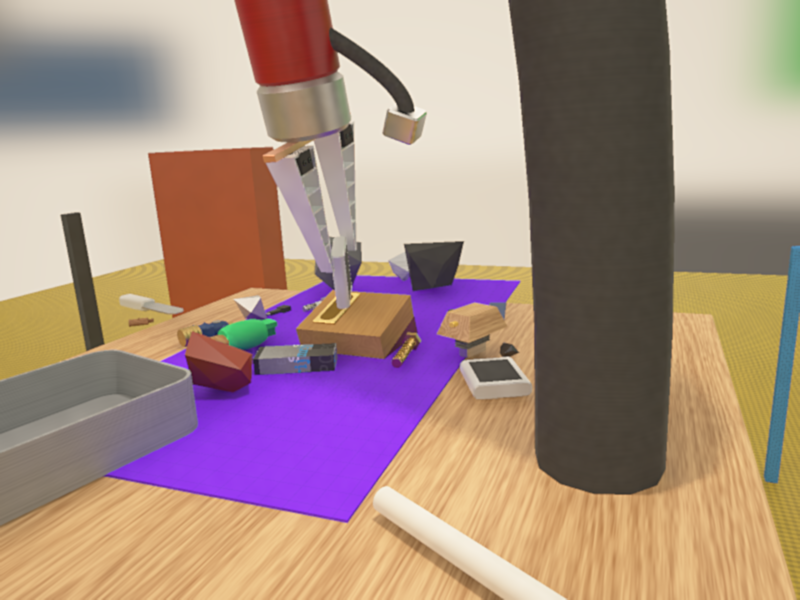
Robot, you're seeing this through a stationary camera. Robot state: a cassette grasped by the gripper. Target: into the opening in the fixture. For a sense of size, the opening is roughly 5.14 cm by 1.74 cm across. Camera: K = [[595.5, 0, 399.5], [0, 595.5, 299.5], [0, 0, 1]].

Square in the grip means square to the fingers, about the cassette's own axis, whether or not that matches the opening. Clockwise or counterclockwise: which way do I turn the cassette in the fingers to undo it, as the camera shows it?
clockwise
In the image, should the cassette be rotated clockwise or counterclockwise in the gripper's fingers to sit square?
clockwise
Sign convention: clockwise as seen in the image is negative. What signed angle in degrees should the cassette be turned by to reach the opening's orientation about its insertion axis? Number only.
-23.4
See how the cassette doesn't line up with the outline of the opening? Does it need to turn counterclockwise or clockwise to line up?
clockwise
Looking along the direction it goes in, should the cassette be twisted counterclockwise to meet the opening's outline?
No.
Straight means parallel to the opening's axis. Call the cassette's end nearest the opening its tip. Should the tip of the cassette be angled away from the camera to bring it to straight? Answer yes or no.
no
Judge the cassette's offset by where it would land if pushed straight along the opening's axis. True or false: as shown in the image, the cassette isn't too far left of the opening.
True
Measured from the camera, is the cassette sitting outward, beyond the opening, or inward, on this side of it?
Inward
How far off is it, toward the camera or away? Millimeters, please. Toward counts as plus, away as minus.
+6.7 mm
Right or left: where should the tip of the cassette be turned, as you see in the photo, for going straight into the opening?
right
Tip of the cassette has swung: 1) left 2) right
1
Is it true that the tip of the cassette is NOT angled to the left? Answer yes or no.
no
